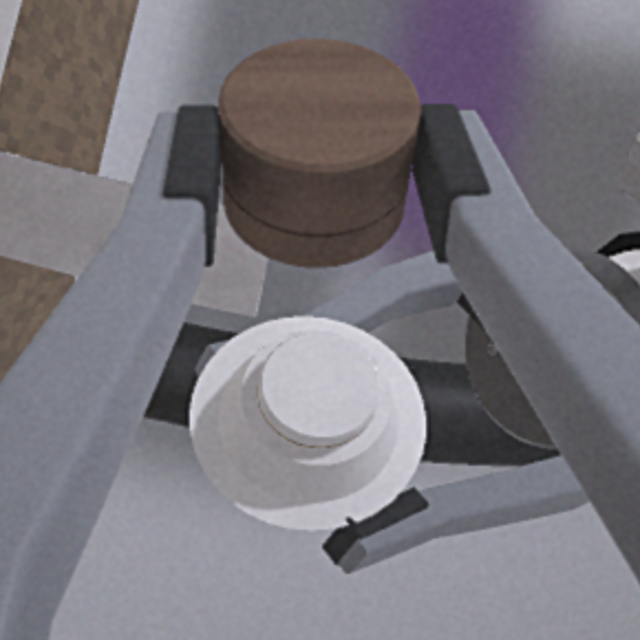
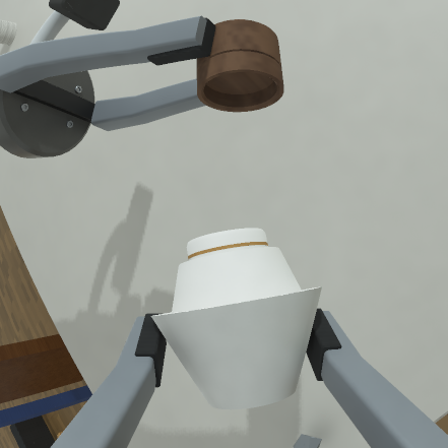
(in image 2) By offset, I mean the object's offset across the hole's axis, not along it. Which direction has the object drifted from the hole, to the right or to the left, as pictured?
It has drifted to the left.
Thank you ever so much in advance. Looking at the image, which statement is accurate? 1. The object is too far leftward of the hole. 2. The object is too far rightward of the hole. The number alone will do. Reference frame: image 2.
1
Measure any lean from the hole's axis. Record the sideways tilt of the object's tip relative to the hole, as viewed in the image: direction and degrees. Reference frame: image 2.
Left, 8°
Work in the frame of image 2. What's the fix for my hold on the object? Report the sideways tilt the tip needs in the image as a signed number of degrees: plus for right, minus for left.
8°
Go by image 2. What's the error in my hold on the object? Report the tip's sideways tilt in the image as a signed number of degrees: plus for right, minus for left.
-8°
